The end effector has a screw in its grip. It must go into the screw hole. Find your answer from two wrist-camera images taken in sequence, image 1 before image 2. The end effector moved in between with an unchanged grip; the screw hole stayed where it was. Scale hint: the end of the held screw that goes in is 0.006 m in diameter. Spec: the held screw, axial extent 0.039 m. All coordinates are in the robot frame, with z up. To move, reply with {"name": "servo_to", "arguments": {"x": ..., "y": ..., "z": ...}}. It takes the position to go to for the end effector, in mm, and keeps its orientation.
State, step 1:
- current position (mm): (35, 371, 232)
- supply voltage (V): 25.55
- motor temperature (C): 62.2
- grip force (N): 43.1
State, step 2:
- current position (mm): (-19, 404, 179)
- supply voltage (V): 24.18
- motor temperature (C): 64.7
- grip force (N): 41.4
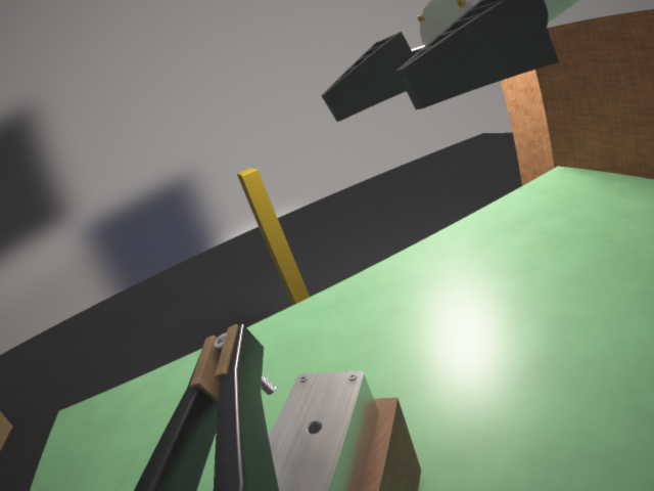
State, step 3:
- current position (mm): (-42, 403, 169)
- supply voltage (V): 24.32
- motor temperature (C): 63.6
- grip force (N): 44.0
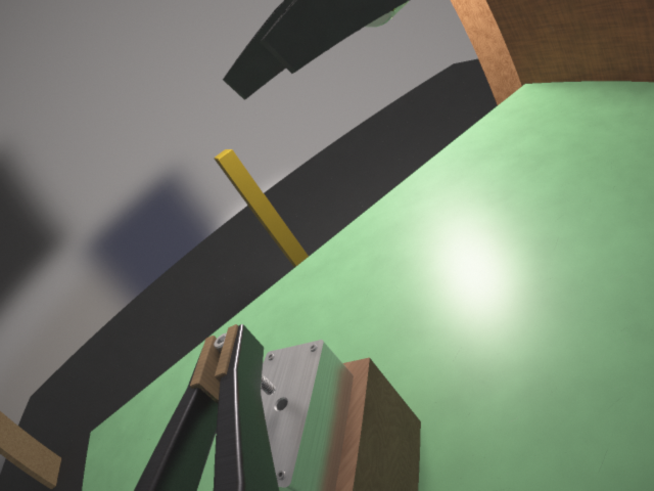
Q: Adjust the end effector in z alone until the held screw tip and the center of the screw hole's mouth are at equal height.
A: {"name": "servo_to", "arguments": {"x": -42, "y": 403, "z": 162}}
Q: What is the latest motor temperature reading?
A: 63.6 C
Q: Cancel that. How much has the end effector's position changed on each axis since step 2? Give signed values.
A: (-23, -1, -10)
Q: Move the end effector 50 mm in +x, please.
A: {"name": "servo_to", "arguments": {"x": 8, "y": 403, "z": 169}}
